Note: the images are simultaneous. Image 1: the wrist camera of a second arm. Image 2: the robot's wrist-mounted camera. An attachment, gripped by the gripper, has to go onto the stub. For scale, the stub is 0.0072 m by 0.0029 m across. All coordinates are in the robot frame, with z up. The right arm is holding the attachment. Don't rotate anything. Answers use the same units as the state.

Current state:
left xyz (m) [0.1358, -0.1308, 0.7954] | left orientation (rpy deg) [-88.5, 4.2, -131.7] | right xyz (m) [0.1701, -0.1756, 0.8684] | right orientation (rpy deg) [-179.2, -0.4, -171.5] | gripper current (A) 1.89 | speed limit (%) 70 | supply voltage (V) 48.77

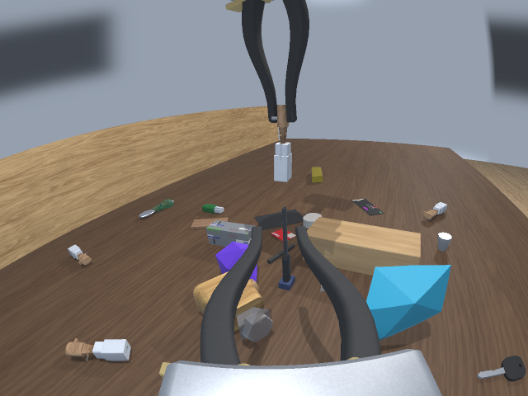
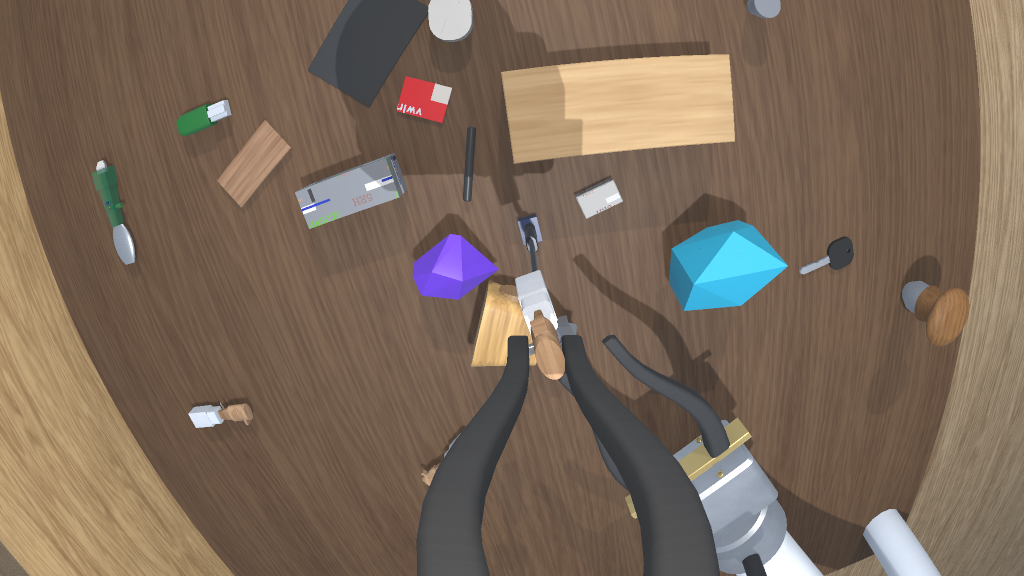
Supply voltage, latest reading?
48.77 V
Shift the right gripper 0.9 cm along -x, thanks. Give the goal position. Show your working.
Now at [0.1701, -0.1756, 0.8684]
Move by [-0.0090, 0.0000, 0.0000]
x: 0.1701 - 0.0090 = 0.1611
y: -0.1756 + 0.0000 = -0.1756
z: 0.8684 + 0.0000 = 0.8684
Answer: [0.1611, -0.1756, 0.8684]
